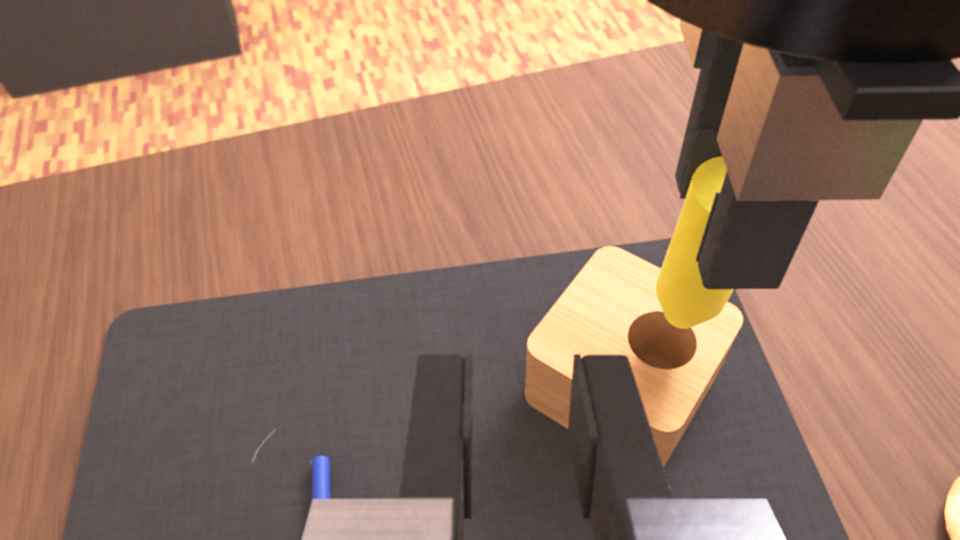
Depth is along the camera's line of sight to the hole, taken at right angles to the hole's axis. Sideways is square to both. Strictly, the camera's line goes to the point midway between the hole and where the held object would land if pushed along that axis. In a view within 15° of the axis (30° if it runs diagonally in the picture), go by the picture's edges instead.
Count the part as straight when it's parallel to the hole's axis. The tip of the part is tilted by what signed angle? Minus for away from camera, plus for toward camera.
-4.3°
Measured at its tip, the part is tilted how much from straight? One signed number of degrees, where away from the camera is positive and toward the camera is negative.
+4.3°
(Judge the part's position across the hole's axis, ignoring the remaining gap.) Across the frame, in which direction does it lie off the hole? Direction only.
right
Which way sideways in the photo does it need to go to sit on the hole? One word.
left
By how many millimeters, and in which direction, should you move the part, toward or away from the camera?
5.4 mm toward the camera
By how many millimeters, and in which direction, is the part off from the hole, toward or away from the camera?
5.4 mm away from the camera
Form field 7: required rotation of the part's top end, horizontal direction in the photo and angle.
Left, 1.9°
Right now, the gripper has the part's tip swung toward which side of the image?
Left
